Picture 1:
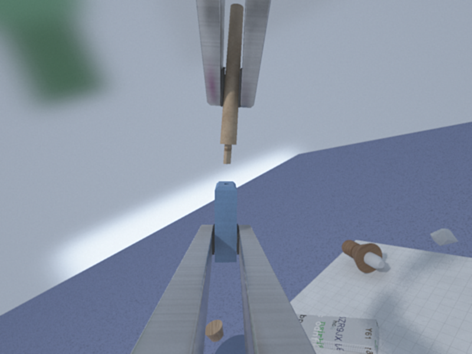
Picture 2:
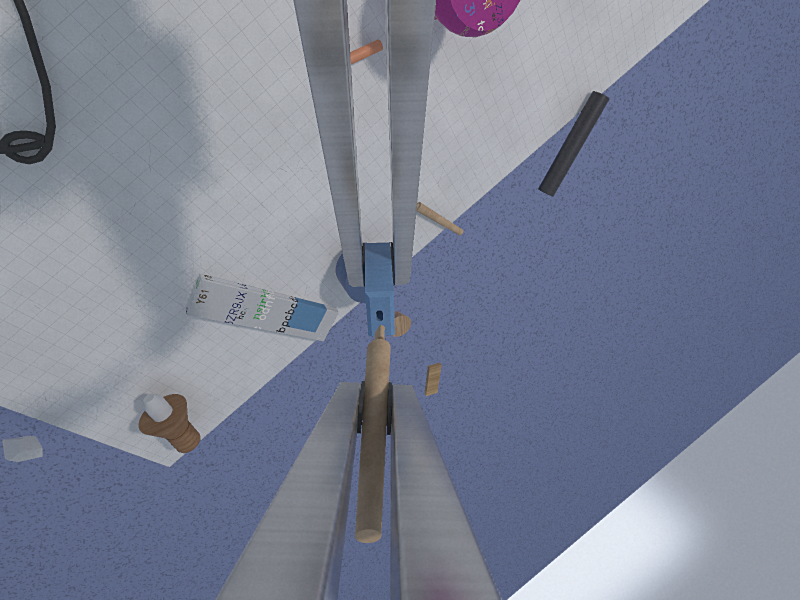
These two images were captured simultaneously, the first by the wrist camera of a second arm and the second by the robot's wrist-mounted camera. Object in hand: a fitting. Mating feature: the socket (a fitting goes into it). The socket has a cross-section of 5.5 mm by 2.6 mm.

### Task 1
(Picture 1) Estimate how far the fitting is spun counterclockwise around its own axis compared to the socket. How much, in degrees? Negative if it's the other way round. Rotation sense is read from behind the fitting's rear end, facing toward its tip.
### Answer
-29

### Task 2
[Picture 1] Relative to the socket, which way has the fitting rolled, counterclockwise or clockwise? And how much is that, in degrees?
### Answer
29° clockwise

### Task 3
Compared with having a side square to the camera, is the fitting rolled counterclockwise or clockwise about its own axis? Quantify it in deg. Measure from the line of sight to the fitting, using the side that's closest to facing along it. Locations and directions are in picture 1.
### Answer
Can't tell exactly from this view: probably between 58° clockwise and 12° clockwise. I'd look again from closer, or from another side.

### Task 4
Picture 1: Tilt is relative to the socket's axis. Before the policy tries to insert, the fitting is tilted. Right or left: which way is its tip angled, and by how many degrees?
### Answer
Left, 3 degrees

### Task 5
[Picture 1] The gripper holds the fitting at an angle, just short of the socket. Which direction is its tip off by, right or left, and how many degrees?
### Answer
Left, 3 degrees

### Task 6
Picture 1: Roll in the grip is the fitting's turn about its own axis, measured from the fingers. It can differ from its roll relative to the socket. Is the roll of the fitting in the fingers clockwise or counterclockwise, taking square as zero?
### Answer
Clockwise

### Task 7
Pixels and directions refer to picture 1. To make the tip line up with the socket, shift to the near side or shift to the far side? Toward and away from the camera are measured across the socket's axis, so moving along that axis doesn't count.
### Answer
Far side

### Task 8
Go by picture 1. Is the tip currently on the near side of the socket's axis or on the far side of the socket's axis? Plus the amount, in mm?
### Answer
2.0 mm to the near side
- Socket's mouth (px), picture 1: x=226, y=183
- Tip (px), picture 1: x=227, y=163
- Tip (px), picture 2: x=379, y=329
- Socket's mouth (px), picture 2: x=379, y=315
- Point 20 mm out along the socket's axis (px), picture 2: x=380, y=351
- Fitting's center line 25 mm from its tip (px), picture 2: x=376, y=380
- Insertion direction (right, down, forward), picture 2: [-0.06, -0.61, 0.79]
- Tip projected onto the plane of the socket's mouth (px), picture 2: x=379, y=311
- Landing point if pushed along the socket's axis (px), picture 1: x=226, y=184
